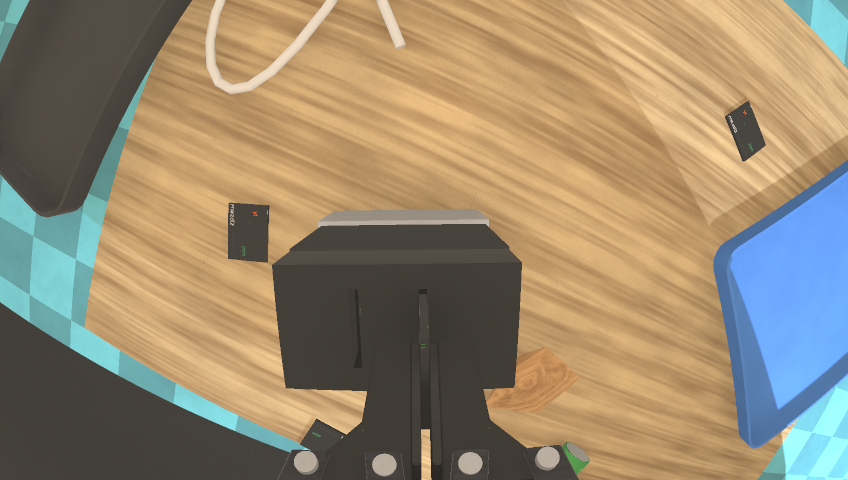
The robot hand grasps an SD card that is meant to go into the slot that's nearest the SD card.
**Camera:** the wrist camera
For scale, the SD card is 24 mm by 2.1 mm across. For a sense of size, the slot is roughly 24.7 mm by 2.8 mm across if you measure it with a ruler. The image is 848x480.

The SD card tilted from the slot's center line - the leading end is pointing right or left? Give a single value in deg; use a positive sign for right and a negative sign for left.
0
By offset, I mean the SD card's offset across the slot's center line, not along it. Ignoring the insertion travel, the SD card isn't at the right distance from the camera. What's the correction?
Bring it closer to the camera.
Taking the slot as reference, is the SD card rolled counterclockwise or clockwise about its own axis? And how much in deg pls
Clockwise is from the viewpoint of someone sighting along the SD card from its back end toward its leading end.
0°
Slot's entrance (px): (423, 329)
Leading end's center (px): (423, 333)
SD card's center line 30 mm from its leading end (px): (424, 382)
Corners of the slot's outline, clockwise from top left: (418, 289), (428, 289), (428, 367), (419, 368)
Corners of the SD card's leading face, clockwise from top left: (418, 293), (426, 293), (426, 369), (419, 369)
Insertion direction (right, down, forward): [-0.01, -0.19, 0.98]
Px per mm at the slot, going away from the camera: 3.2
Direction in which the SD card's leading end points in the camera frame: [-0.01, -0.19, 0.98]
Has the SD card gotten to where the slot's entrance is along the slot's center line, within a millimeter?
Yes
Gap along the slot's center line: 0.2 mm
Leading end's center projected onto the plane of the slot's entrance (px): (423, 332)
